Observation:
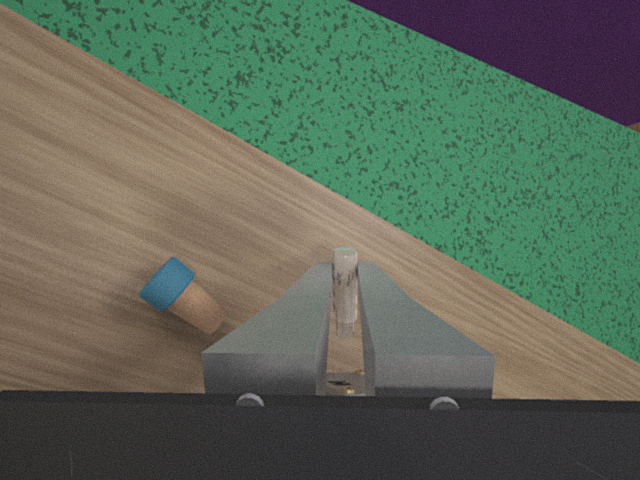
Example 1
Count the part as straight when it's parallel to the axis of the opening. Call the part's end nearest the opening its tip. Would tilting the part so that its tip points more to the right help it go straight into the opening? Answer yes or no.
no
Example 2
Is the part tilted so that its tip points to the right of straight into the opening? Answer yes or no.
yes
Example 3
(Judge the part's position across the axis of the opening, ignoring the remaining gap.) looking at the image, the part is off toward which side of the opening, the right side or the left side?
the right side
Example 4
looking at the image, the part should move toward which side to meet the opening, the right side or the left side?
the left side
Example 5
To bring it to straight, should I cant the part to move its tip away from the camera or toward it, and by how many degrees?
Tip toward the camera, 21°
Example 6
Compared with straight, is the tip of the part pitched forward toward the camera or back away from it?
The tip is pitched back away from the camera.
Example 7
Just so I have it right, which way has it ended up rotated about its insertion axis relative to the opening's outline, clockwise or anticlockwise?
Clockwise
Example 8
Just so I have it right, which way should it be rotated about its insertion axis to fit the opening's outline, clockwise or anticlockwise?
Anticlockwise
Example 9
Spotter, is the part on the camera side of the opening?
No
